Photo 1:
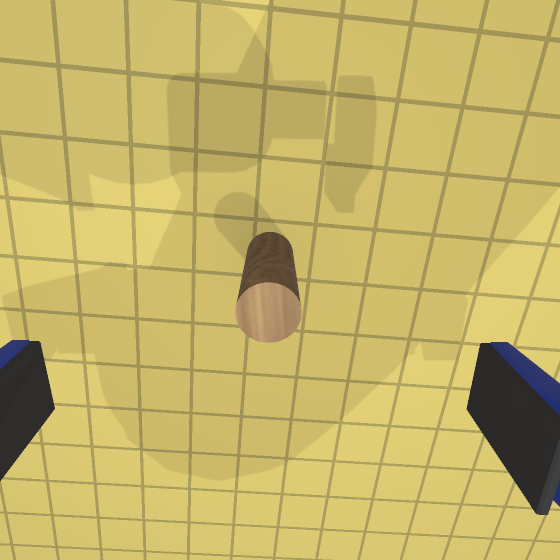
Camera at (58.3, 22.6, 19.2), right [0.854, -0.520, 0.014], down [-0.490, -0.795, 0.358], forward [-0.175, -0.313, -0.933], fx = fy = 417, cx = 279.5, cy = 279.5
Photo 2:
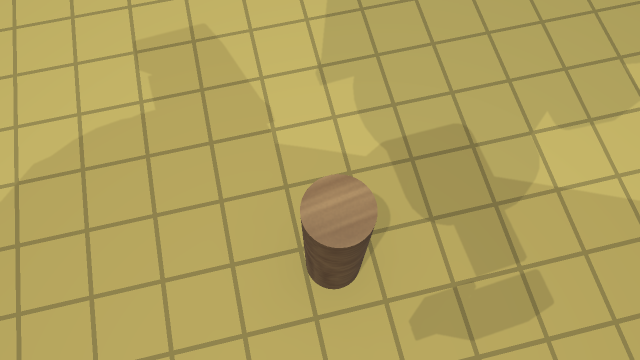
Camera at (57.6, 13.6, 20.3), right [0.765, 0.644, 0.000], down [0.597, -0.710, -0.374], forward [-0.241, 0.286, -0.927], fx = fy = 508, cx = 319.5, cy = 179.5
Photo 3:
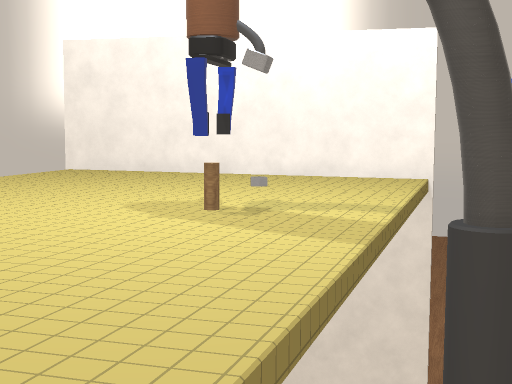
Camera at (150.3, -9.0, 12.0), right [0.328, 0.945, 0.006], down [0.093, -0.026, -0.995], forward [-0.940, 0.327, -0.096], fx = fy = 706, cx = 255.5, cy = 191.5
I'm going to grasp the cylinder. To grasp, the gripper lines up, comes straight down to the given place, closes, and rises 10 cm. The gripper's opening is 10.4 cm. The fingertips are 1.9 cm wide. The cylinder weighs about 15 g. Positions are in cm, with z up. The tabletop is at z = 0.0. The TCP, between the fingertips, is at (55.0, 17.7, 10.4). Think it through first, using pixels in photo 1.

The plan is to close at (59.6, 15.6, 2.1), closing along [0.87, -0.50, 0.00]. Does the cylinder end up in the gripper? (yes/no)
Open fingertips: (262, 253) and (504, 247)
Their height above the table: 2.1 cm
Way in: a finger hits the cylinder at (254, 320).
Answer: no
